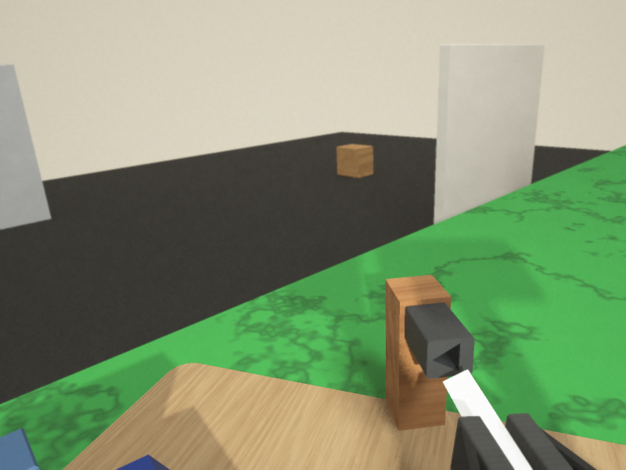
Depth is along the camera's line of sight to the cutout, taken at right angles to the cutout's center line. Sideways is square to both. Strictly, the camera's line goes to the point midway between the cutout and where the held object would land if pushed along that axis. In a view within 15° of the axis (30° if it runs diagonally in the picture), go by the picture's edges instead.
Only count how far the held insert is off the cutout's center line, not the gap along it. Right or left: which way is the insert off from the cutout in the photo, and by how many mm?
Left, 2.0 mm
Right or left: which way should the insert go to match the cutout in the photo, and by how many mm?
Right, 2.0 mm
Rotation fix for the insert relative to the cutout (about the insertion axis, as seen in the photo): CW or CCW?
CCW
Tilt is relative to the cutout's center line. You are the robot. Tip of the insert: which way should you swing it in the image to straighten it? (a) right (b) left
b
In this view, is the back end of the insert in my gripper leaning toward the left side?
Yes
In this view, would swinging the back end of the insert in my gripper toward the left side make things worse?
Yes
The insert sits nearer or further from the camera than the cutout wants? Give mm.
Further, 3.5 mm.
